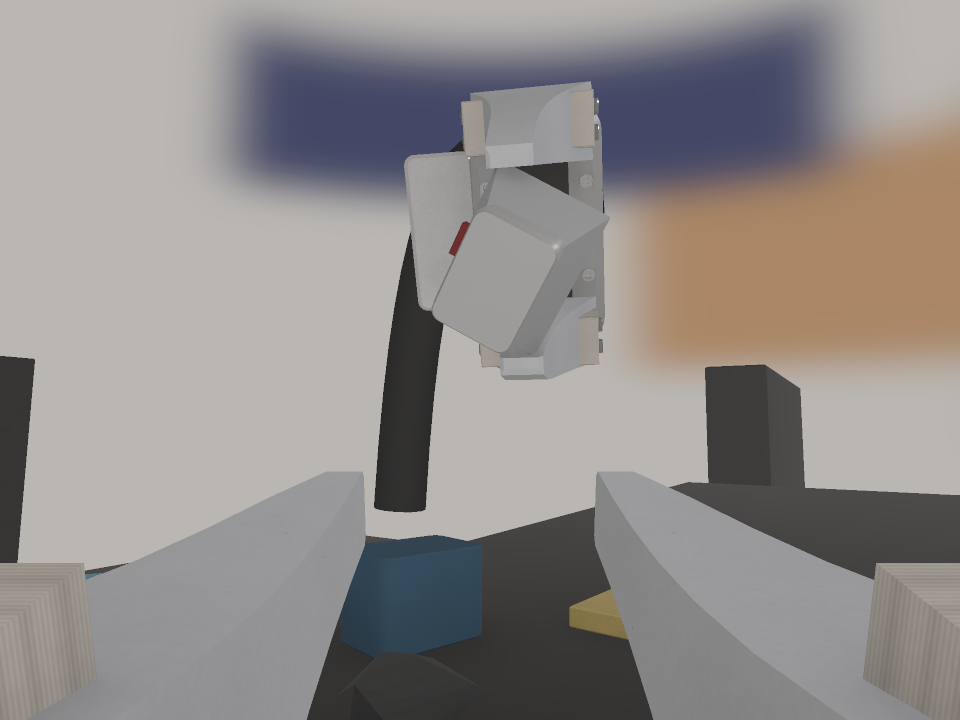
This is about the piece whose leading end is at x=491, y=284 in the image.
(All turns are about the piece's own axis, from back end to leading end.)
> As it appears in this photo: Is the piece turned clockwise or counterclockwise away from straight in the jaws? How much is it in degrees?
30° clockwise
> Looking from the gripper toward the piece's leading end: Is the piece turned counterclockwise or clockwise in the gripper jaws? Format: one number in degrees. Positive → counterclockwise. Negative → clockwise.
30
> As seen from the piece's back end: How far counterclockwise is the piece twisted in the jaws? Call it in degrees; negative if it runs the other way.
30
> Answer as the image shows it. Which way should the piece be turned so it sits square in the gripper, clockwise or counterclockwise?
Counterclockwise
